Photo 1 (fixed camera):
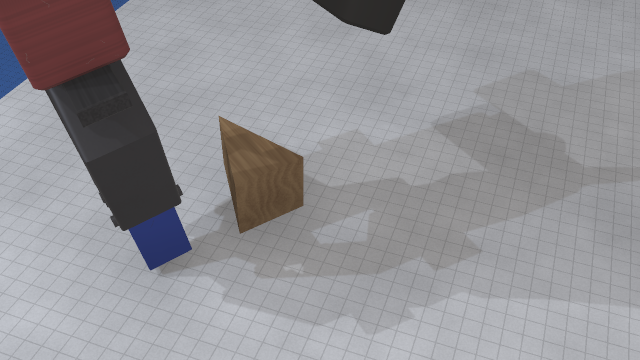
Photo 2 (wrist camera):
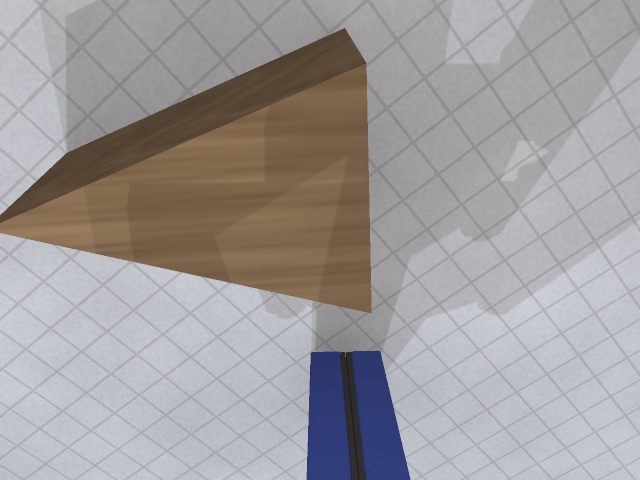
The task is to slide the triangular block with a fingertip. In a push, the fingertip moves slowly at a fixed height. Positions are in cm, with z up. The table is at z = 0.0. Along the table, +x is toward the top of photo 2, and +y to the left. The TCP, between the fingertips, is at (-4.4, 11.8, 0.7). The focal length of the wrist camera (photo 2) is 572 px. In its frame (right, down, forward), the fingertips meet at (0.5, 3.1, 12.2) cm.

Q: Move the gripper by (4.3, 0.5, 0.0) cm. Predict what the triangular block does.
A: It slides, and turns counterclockwise by about 30° (seen from above).

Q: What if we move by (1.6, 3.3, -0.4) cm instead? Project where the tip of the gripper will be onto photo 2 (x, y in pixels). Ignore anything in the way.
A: (181, 315)
